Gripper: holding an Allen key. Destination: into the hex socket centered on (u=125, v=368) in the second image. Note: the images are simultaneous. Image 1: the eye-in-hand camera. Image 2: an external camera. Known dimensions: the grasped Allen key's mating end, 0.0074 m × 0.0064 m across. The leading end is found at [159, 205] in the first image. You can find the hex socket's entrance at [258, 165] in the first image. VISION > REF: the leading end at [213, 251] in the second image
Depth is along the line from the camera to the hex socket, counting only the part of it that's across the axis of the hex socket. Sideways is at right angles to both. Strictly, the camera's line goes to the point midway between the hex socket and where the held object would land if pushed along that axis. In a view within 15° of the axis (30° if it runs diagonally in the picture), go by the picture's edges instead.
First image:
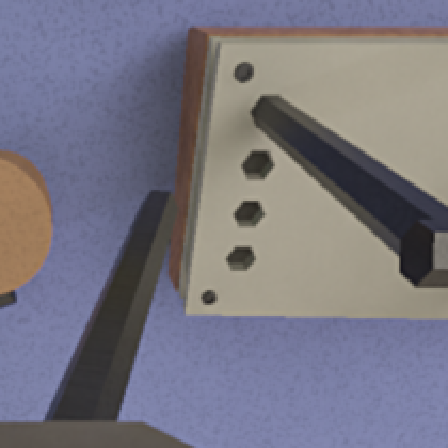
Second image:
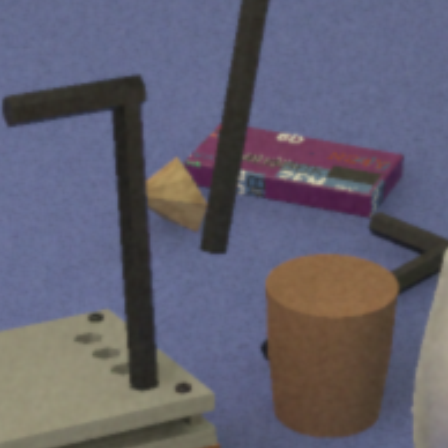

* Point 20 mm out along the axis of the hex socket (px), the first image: [283, 194]
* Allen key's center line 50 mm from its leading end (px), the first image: [106, 350]
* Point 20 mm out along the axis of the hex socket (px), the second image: [120, 292]
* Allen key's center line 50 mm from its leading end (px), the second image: [246, 51]
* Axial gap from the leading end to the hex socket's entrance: 25.3 mm
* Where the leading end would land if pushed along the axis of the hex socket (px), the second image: [218, 347]
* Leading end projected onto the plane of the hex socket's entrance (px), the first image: [147, 166]

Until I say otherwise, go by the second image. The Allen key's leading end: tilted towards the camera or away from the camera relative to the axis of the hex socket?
Towards

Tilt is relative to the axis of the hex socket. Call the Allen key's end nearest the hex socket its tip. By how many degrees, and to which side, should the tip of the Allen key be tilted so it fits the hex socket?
12° to the right

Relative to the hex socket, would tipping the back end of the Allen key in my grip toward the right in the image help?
No

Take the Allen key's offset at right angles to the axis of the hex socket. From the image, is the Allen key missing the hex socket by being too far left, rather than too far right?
No

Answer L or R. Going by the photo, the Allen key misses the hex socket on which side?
R

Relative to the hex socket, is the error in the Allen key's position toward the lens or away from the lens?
Away from the lens

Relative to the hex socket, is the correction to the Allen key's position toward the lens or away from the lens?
Toward the lens

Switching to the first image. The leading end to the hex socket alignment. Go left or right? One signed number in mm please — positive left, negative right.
-20.8

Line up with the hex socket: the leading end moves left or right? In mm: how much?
Right, 20.8 mm
